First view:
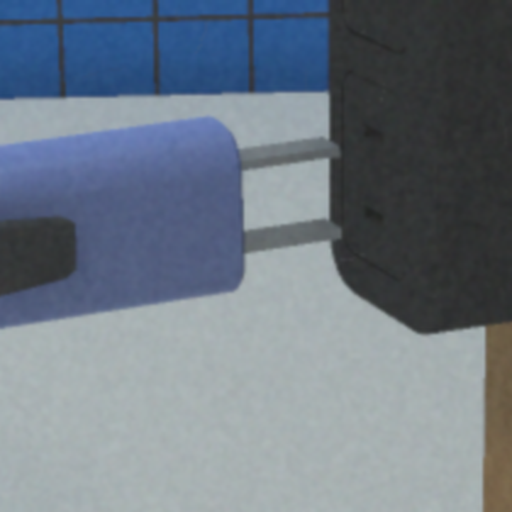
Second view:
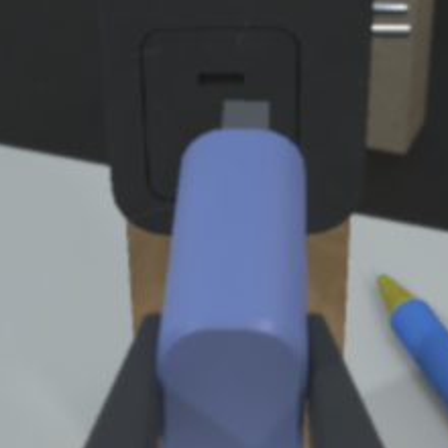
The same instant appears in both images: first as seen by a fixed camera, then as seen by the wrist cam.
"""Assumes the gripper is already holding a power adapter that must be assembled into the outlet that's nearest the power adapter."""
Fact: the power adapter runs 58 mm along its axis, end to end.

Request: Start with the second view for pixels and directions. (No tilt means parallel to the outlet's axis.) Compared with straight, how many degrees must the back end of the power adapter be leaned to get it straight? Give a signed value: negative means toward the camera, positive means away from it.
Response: -2°

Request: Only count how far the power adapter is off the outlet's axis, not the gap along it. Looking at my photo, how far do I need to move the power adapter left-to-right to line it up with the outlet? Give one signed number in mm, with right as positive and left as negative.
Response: -3.7 mm

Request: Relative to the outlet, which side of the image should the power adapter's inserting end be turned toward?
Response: Left

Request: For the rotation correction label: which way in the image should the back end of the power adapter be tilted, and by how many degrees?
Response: Right, 2°
